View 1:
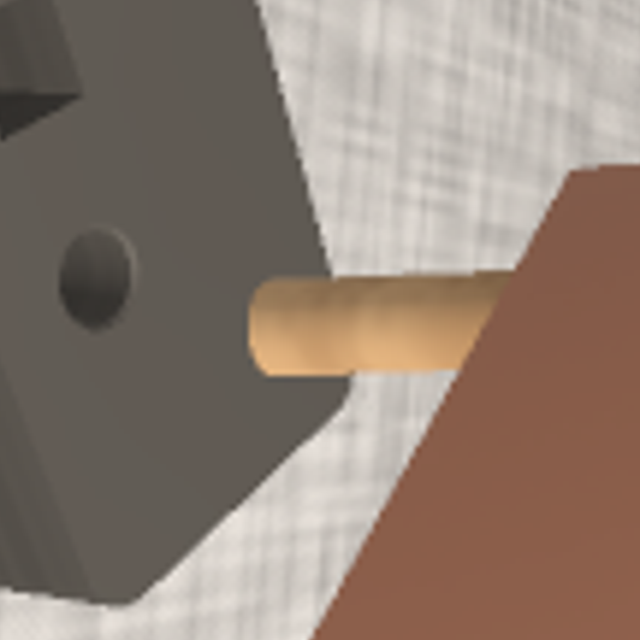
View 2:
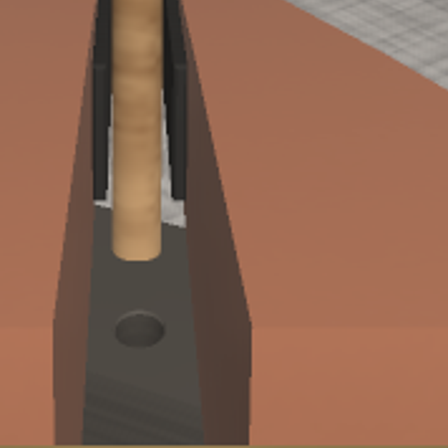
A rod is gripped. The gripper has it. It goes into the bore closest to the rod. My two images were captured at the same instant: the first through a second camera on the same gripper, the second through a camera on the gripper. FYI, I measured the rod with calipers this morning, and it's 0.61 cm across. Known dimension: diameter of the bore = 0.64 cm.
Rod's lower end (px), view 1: (274, 328)
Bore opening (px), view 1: (100, 278)
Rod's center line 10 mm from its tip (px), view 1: (425, 322)
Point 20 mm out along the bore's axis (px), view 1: (366, 303)
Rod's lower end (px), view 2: (136, 249)
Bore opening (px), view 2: (139, 328)
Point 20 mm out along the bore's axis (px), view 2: (136, 200)
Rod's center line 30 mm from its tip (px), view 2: (137, 16)
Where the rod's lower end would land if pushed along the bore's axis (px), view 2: (139, 342)
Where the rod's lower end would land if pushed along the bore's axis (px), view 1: (80, 308)
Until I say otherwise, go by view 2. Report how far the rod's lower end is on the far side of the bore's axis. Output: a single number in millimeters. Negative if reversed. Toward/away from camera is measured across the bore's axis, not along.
-3
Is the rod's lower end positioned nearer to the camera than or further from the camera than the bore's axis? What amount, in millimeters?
Nearer, 3 mm
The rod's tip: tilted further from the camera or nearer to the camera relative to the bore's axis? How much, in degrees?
Nearer, 10°
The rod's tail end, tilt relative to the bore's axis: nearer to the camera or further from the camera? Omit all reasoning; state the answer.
Further
